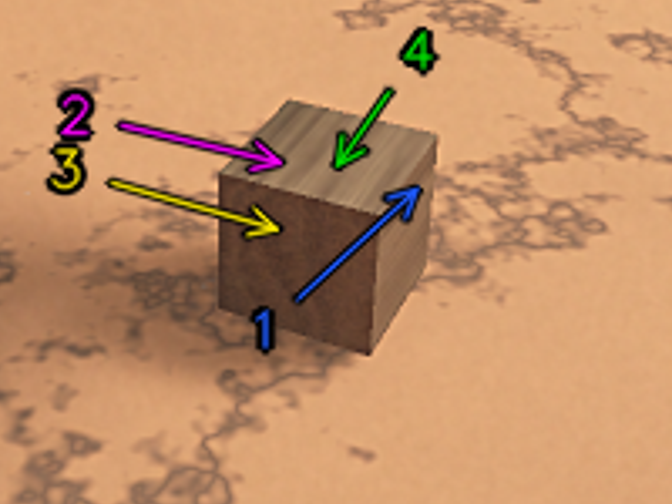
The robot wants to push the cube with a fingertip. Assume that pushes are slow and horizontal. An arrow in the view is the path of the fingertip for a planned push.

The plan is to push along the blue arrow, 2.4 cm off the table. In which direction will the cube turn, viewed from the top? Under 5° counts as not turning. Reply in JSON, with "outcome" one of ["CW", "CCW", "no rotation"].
{"outcome": "CCW"}
